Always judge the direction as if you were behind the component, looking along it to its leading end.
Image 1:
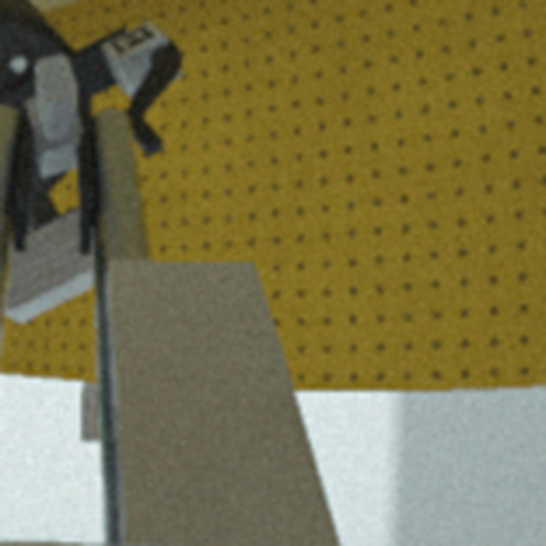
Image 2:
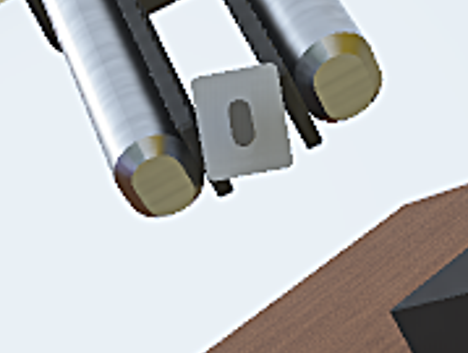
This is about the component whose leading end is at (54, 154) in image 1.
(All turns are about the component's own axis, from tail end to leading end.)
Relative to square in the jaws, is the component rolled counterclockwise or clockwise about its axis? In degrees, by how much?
18° counterclockwise
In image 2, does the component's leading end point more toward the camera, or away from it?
Toward
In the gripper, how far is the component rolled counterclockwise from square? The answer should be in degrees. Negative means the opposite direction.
18
